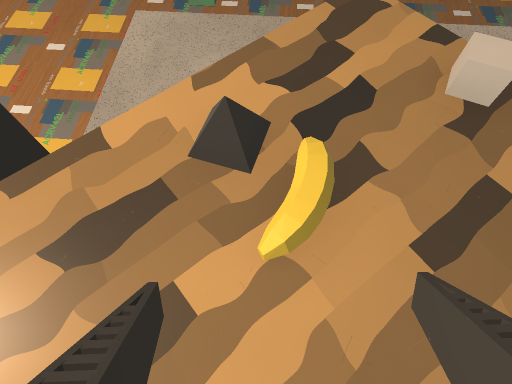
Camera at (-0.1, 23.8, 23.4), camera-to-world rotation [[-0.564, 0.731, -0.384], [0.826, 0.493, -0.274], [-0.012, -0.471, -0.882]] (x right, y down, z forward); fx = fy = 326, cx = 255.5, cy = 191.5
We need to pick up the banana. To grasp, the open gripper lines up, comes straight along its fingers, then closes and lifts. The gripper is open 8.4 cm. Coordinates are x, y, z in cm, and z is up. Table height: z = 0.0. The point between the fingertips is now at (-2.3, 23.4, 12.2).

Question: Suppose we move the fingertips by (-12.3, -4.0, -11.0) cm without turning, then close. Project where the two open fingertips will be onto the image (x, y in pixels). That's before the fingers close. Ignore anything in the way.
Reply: (263, 164) and (367, 161)

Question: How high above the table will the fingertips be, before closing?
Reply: 1.2 cm

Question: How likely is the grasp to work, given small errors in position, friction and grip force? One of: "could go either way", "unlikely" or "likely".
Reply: likely

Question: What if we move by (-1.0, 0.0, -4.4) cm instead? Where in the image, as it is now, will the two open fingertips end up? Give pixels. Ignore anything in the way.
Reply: (201, 297) and (382, 290)

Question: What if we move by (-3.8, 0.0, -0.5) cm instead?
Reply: (230, 218) and (445, 210)

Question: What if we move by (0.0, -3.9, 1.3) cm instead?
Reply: (61, 222) and (315, 213)

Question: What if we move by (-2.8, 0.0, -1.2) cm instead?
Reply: (216, 245) and (427, 237)
